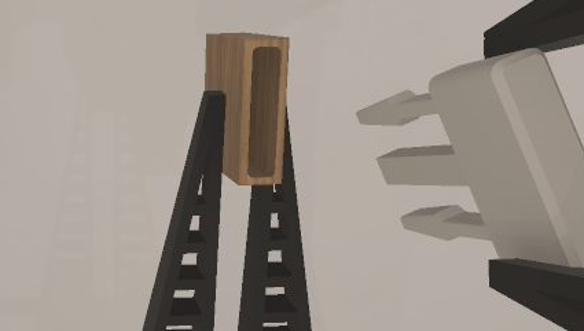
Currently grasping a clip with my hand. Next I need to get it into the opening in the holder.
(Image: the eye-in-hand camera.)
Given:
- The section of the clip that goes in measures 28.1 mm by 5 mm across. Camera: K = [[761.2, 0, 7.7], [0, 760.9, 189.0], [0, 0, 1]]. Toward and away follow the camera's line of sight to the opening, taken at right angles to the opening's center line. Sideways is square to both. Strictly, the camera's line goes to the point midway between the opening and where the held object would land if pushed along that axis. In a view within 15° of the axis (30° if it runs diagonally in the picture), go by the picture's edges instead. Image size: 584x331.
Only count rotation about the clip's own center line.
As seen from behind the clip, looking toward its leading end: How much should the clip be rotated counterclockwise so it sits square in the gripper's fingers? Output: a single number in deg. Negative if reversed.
-21.4

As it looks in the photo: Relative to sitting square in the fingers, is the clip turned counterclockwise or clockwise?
counterclockwise

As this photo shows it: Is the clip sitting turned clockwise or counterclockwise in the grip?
counterclockwise
